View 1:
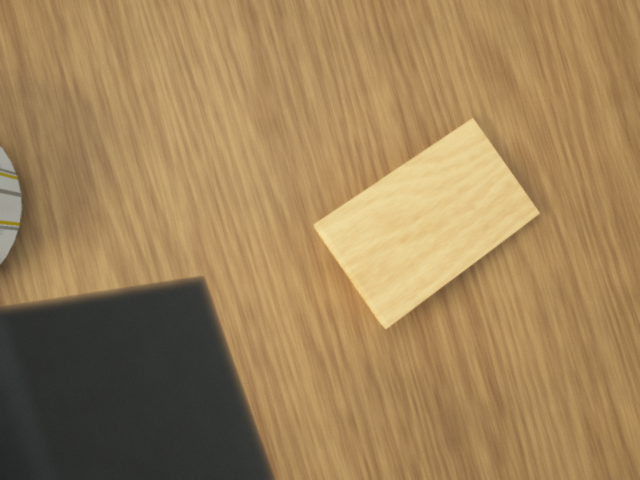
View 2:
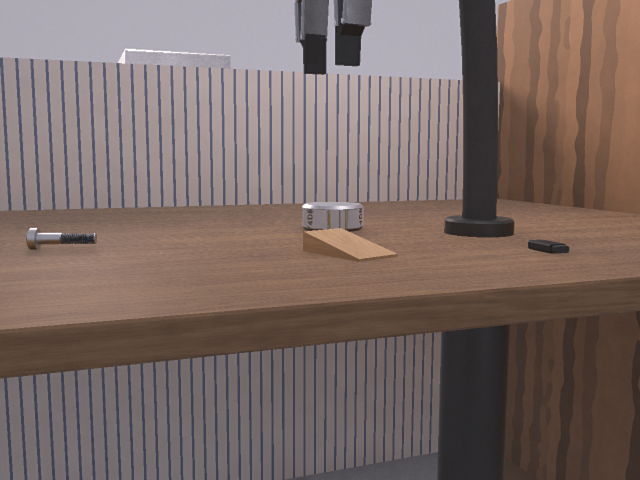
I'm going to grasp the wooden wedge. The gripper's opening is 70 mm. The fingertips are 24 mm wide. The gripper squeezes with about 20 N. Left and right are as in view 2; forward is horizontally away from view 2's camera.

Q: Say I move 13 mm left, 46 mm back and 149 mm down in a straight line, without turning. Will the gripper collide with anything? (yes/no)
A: no
